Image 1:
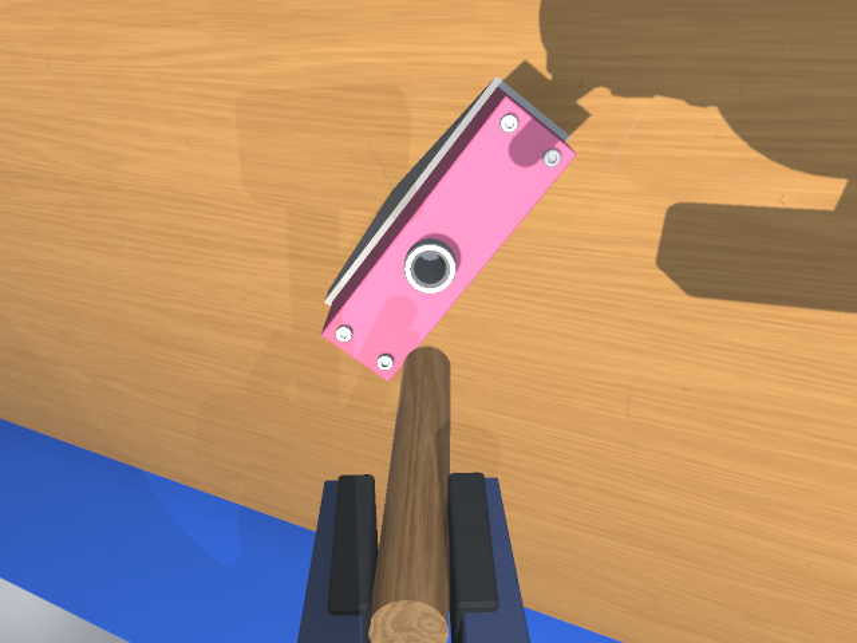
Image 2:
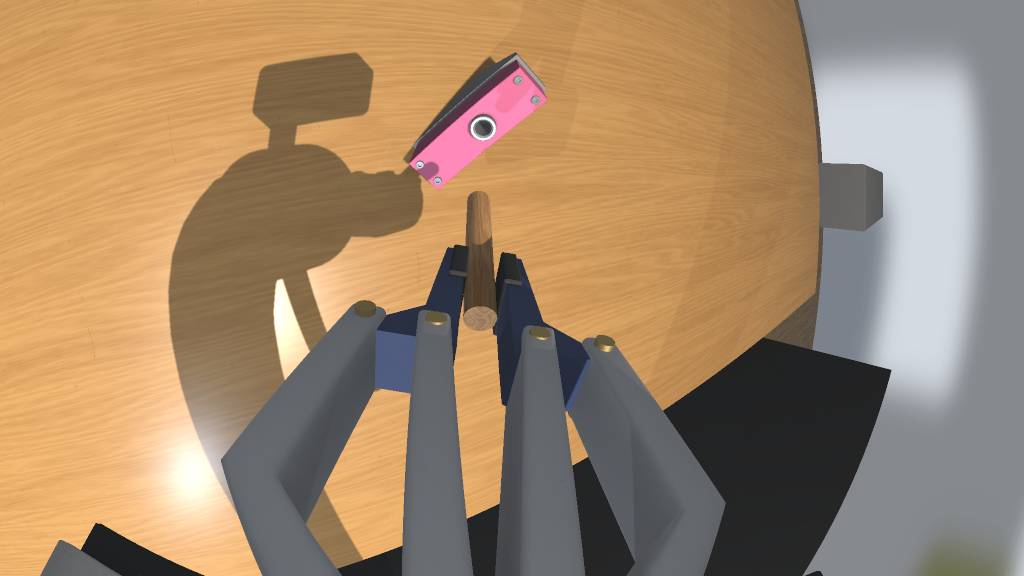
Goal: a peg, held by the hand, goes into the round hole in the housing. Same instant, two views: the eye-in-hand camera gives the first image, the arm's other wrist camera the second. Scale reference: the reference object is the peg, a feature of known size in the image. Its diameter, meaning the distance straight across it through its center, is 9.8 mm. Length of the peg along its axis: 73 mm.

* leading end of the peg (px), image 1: x=426, y=368

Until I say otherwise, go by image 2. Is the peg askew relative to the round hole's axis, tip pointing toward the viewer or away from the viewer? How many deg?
away, 2°

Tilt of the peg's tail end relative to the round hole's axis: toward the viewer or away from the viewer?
toward
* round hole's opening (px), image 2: x=483, y=128
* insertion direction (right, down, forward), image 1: [0.01, -0.36, 0.93]

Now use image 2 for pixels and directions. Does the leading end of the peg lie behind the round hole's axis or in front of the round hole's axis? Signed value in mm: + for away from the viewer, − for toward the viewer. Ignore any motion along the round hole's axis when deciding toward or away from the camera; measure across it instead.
5

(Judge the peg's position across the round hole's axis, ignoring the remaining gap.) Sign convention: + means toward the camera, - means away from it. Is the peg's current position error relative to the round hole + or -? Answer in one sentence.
The error is -.
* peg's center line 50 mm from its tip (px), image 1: x=416, y=517

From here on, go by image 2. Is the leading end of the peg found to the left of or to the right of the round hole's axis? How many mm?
0 mm
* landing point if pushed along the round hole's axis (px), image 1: x=429, y=254
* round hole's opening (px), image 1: x=430, y=269
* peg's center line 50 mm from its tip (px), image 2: x=479, y=270
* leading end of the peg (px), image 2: x=478, y=201
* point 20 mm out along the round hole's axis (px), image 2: x=482, y=140
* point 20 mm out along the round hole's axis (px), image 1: x=429, y=290

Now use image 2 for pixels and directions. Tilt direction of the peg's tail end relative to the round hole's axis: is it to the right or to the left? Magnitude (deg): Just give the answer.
right, 2°
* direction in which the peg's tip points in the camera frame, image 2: [-0.07, -0.64, 0.77]
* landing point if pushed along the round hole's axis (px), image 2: x=482, y=136

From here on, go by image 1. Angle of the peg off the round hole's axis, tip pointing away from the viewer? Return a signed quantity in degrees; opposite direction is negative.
-2

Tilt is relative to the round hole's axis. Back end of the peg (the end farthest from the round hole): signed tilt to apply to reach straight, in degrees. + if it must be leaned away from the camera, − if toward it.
-2°
